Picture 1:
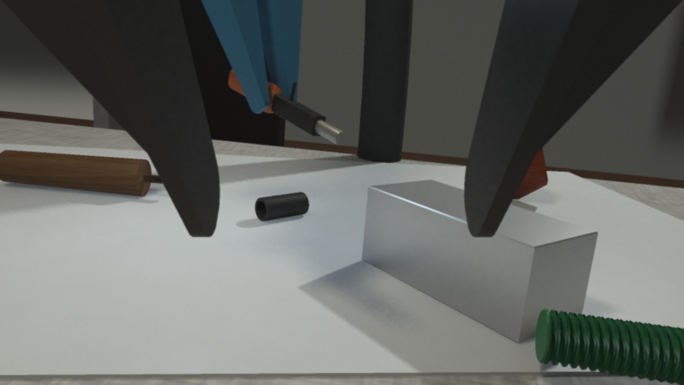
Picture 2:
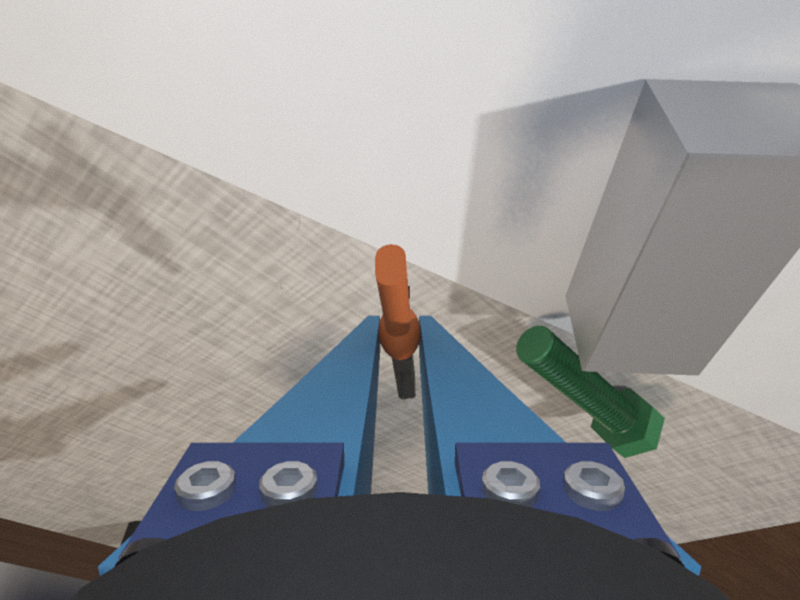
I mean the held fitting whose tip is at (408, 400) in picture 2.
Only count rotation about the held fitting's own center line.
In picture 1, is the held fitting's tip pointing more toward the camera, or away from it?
toward
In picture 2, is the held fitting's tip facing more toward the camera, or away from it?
away
